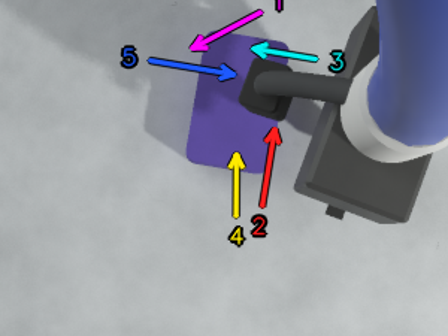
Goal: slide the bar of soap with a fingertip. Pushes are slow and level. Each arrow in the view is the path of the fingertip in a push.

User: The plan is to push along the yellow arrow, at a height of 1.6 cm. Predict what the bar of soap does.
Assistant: It slides along with almost no turn.
